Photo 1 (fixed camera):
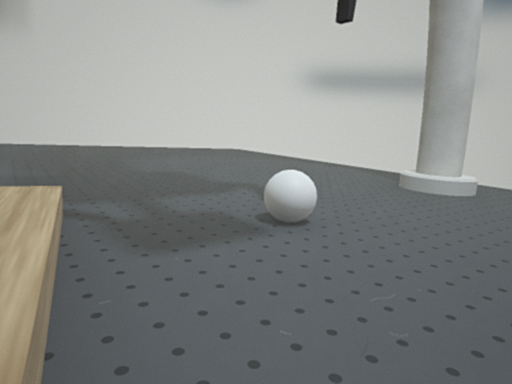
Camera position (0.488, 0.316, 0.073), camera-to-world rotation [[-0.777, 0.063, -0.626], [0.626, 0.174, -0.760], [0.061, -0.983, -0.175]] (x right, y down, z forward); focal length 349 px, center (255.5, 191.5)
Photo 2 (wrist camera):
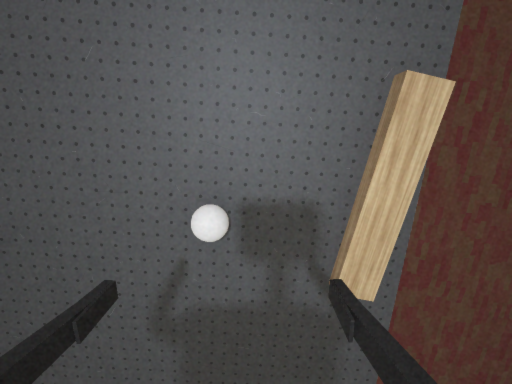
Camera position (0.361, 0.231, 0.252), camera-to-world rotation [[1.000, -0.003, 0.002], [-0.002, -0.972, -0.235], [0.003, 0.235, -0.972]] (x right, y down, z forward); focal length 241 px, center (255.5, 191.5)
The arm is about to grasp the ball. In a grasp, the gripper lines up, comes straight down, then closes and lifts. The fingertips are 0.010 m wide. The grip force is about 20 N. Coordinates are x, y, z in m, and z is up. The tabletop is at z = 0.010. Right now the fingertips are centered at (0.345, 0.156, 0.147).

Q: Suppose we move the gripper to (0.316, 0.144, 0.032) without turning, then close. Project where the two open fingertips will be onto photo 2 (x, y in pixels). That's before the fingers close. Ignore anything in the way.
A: (154, 225) and (262, 225)

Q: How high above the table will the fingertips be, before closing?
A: 0.022 m

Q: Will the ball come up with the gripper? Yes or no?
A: Yes

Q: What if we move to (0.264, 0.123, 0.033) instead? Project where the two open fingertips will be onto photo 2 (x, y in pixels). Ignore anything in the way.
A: (103, 246) and (210, 246)

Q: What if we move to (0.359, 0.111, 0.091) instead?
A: (184, 294) and (320, 294)

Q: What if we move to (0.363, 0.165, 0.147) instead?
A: (150, 273) and (365, 272)

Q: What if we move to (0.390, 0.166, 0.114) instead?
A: (216, 242) and (385, 241)

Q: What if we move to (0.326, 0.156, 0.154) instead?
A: (66, 299) and (291, 298)

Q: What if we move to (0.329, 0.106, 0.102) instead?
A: (138, 310) and (283, 310)
